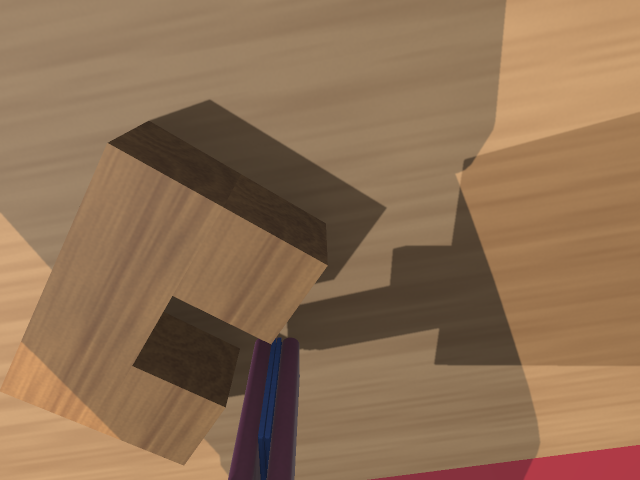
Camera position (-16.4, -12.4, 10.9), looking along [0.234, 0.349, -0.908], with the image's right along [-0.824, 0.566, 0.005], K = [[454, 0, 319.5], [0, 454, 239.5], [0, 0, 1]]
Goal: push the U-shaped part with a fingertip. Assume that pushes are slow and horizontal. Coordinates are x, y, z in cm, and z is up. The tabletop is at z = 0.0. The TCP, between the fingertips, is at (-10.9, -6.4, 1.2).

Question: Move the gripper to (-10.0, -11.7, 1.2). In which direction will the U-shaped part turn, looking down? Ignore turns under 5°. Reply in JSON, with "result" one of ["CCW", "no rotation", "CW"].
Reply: {"result": "CCW"}

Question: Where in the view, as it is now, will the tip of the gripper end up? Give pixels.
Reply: (109, 228)

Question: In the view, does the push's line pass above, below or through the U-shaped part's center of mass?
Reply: Above it
